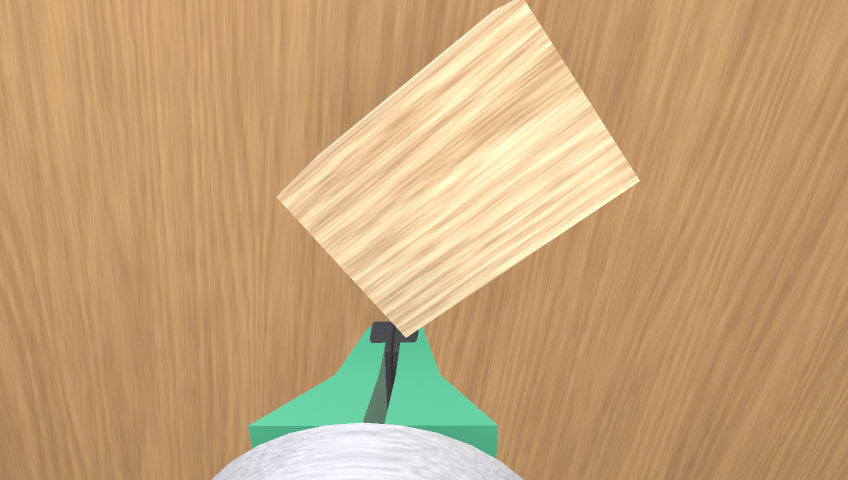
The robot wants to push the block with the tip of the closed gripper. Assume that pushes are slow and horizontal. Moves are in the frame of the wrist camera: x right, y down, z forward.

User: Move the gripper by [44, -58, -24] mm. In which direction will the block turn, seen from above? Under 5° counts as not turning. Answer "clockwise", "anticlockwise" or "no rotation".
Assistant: anticlockwise

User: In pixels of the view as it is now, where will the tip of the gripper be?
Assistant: [576, 131]

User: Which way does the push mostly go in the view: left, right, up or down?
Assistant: up

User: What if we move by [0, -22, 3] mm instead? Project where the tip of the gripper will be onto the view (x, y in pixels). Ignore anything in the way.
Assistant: [397, 275]

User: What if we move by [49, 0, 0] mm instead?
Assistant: [568, 352]

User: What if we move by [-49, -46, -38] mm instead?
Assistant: [155, 175]

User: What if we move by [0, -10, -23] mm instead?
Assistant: [392, 332]

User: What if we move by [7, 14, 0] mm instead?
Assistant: [419, 399]

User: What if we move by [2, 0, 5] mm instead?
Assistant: [403, 348]

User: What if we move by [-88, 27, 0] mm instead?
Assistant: [90, 444]
